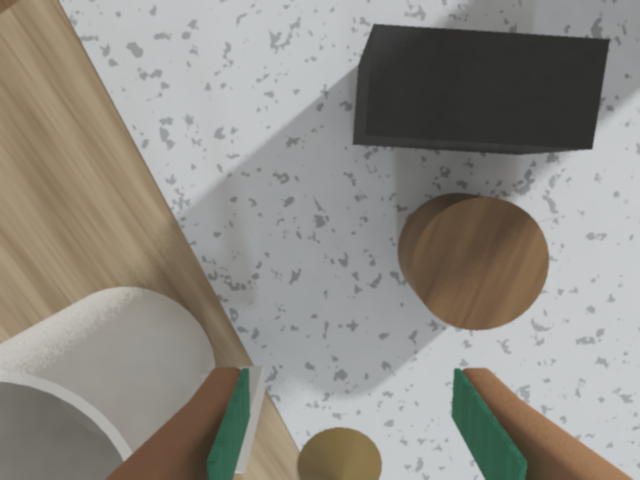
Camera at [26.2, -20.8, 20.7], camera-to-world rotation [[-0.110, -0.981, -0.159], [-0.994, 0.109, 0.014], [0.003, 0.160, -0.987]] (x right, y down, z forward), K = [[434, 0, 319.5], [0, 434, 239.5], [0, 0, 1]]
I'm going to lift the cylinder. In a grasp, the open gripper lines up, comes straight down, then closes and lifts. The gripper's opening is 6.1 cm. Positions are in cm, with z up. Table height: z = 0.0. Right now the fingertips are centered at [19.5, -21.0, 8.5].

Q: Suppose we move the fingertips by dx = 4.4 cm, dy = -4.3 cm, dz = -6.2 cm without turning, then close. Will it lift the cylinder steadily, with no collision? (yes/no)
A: no
